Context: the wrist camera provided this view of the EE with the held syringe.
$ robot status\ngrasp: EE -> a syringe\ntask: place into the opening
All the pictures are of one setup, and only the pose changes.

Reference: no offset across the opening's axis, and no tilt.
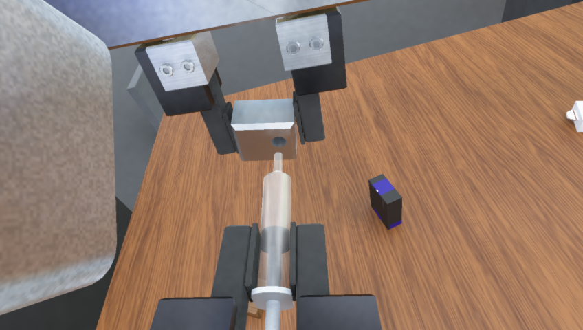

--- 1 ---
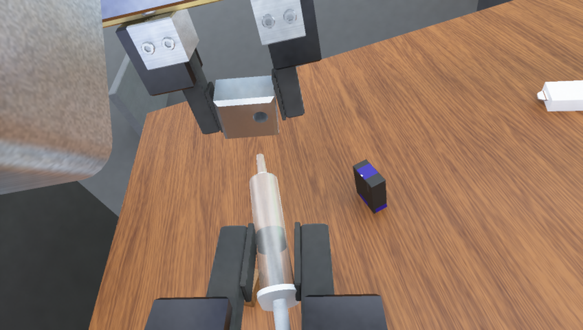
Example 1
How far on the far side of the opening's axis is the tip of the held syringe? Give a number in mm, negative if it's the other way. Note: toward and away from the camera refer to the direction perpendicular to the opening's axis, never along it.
2.6
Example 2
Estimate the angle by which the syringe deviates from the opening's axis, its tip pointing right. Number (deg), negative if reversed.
-6
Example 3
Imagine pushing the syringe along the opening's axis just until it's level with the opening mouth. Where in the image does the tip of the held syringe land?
(259, 121)

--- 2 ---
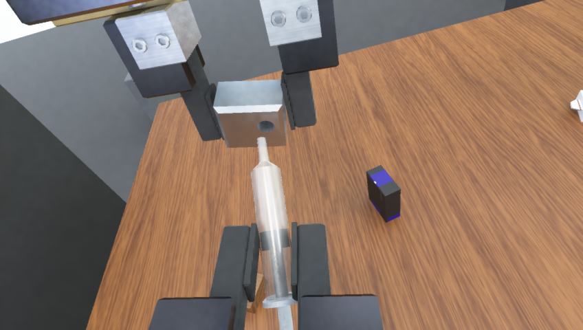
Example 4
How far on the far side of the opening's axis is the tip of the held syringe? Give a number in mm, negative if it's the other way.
-1.0
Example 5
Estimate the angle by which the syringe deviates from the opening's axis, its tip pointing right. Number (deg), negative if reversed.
-11
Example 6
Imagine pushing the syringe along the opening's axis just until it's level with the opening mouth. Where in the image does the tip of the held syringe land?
(262, 124)

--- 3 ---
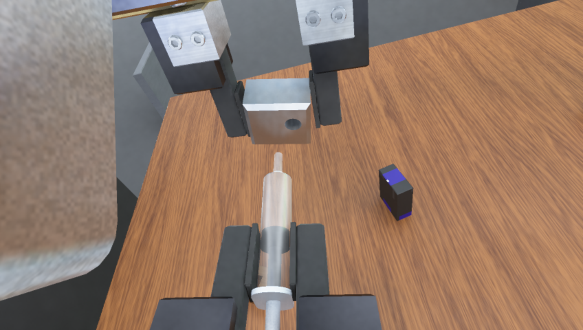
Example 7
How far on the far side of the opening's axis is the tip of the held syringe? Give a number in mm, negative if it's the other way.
10.6
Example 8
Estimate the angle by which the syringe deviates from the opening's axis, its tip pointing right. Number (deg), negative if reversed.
-1
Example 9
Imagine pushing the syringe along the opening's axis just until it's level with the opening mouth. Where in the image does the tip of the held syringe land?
(279, 140)
